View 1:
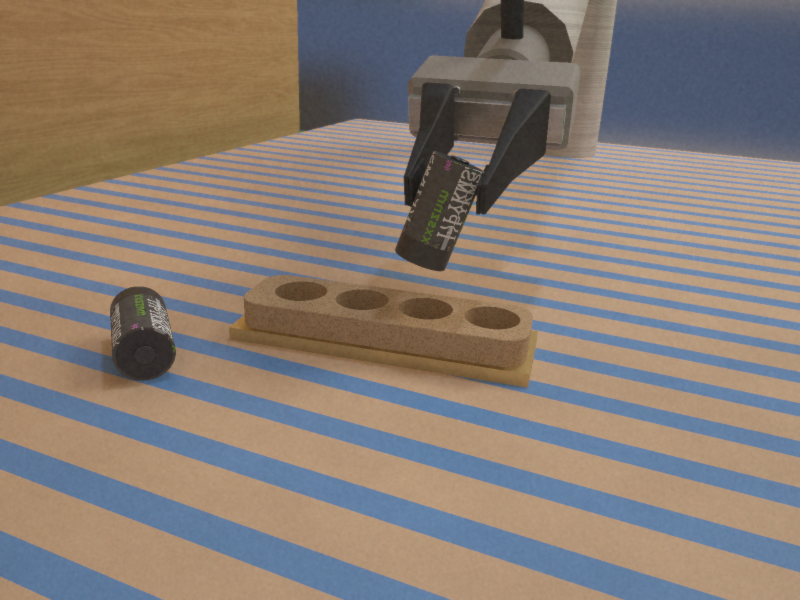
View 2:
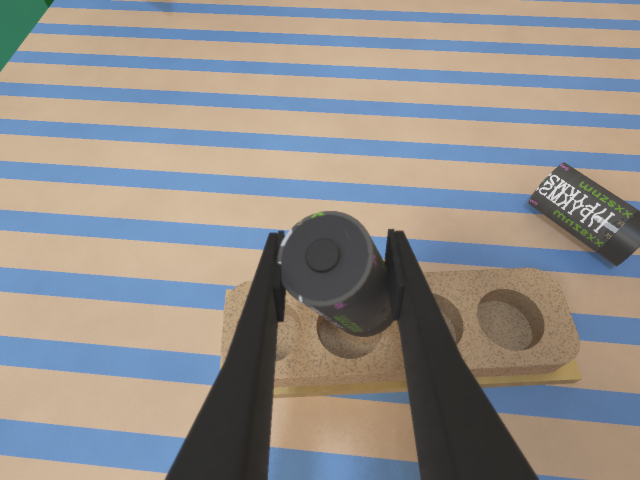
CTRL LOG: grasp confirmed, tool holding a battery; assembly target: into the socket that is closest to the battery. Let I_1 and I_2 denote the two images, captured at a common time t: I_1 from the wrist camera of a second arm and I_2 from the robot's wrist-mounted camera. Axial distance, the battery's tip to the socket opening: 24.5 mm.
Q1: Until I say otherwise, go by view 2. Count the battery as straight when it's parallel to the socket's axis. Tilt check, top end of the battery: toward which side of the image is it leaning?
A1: Left
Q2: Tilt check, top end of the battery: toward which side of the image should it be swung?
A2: Right
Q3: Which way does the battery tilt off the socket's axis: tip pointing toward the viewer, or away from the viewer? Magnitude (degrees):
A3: away, 13.2°
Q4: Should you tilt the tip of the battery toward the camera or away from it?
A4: toward
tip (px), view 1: (419, 260)
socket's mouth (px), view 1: (425, 308)
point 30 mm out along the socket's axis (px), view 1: (429, 250)
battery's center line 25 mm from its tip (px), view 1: (439, 211)
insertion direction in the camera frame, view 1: [-0.04, 0.92, 0.38]
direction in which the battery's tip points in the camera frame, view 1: [-0.36, 0.89, 0.28]
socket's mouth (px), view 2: (349, 326)
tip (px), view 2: (364, 300)
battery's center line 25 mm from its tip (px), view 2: (347, 282)
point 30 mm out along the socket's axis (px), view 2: (352, 294)
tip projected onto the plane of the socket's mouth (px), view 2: (359, 325)
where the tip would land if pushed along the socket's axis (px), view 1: (417, 307)
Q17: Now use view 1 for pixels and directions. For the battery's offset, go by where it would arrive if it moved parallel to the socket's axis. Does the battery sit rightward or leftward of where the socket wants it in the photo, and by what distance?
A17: Leftward, 4.2 mm
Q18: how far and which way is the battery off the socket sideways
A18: 4.2 mm left
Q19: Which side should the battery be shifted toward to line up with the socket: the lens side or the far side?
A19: the lens side
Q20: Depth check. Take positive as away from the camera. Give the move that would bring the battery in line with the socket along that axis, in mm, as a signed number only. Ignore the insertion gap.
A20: -0.8
